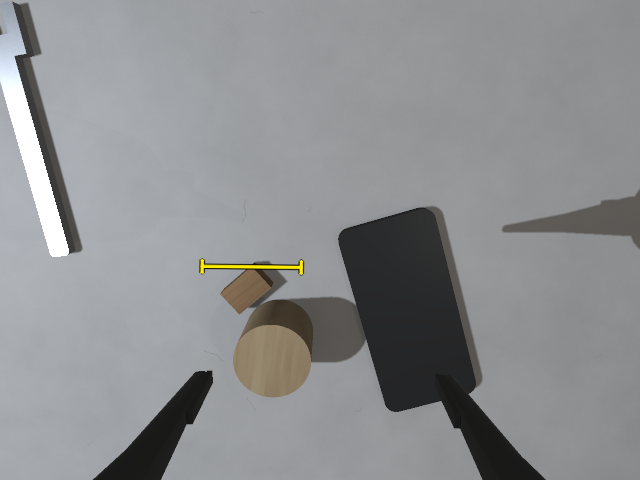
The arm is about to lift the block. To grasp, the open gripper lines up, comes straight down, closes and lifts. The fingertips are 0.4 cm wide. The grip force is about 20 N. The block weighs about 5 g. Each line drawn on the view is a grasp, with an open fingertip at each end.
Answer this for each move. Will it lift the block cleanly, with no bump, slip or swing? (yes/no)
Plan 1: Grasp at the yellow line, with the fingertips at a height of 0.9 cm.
no
